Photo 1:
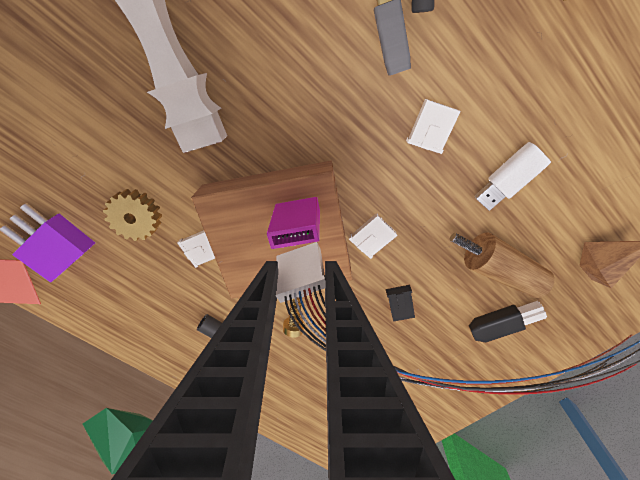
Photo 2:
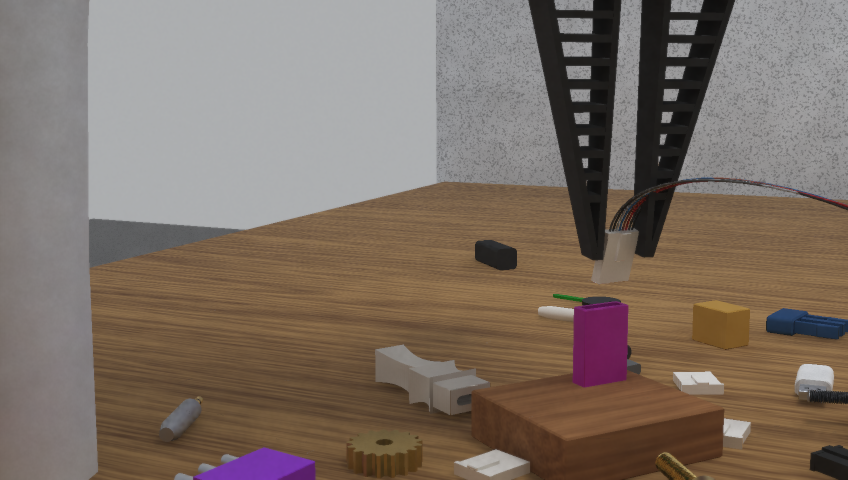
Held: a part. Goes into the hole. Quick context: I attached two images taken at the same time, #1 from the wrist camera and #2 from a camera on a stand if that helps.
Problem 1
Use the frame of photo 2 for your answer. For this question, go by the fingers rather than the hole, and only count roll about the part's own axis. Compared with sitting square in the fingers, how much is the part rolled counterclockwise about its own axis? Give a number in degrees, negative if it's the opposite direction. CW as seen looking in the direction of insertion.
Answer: 20

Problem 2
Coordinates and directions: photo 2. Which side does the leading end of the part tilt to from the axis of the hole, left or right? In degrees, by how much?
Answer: Left, 10°

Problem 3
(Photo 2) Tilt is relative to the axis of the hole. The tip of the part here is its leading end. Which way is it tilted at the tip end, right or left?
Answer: left

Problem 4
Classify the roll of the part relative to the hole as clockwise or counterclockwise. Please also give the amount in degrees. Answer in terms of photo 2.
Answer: Counterclockwise, 9°

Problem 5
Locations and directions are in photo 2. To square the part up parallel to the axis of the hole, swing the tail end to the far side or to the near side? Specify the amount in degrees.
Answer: Far side, 6°

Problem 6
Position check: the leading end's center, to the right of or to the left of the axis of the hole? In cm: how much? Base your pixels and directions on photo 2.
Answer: Right, 0.34 cm

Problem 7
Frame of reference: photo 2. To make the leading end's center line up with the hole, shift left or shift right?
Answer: Left
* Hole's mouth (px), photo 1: (293, 237)
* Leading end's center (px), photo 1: (298, 251)
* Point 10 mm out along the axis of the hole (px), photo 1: (291, 248)
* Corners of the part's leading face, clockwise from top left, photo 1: (276, 255), (316, 241), (320, 248), (280, 262)
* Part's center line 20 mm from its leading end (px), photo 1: (301, 285)
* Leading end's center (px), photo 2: (609, 281)
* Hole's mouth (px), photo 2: (601, 305)
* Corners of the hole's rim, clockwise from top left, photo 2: (579, 307), (615, 302), (622, 304), (586, 309)
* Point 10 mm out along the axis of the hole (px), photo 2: (601, 283)
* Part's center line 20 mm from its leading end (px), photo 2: (619, 237)
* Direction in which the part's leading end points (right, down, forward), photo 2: [-0.15, 0.94, 0.29]
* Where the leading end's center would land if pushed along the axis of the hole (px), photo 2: (609, 305)
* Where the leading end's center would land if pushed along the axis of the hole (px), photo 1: (300, 239)
